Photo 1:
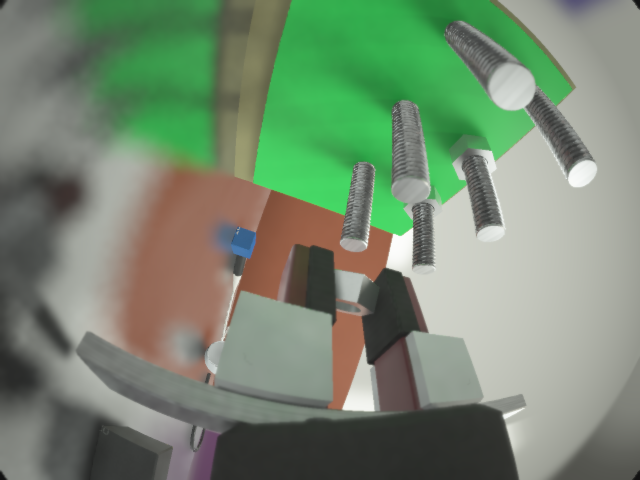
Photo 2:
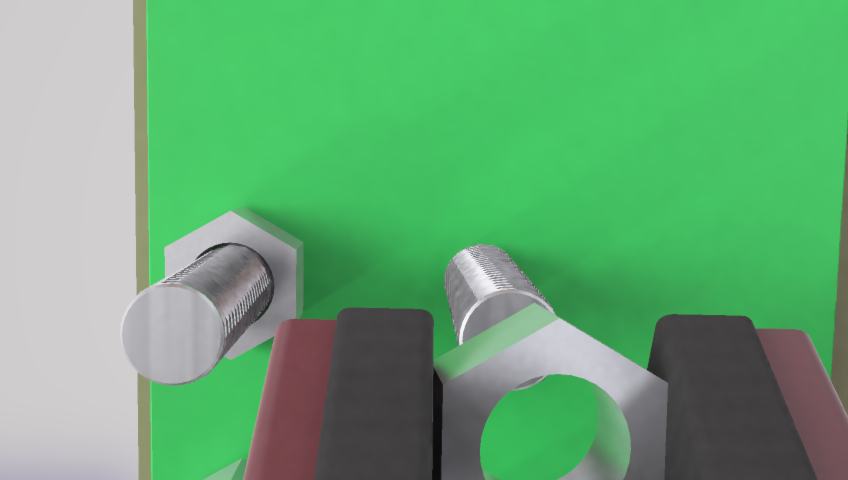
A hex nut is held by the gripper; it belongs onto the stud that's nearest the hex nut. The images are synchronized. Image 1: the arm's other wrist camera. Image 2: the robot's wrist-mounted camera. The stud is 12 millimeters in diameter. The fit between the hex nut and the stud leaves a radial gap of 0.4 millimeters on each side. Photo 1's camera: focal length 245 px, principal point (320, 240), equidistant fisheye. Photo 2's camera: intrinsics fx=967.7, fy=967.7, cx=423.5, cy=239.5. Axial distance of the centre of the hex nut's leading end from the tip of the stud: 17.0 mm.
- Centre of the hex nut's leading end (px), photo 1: (350, 281)
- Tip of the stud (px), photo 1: (353, 245)
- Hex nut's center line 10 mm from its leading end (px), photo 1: (343, 306)
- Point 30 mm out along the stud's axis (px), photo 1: (341, 316)
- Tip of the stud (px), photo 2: (511, 341)
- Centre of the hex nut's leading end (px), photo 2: (531, 419)
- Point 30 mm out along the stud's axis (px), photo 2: (550, 419)
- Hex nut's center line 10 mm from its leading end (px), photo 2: (555, 449)
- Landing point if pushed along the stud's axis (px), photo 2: (512, 375)
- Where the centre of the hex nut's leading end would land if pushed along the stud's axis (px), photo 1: (356, 241)

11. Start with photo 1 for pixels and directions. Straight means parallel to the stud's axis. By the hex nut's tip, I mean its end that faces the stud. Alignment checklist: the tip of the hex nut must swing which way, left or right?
left

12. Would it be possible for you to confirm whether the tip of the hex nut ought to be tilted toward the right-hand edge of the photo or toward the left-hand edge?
It ought to be tilted toward the left-hand edge.

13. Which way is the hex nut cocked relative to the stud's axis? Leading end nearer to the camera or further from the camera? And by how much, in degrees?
1 deg nearer

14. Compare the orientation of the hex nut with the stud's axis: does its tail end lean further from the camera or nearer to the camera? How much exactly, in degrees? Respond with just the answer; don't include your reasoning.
1 deg further

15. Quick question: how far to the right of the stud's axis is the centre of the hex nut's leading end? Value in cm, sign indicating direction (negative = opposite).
+0.12

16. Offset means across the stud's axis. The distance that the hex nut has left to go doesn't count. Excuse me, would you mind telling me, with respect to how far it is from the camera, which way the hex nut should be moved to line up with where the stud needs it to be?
Farther from the camera

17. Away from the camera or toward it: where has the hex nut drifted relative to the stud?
Toward it
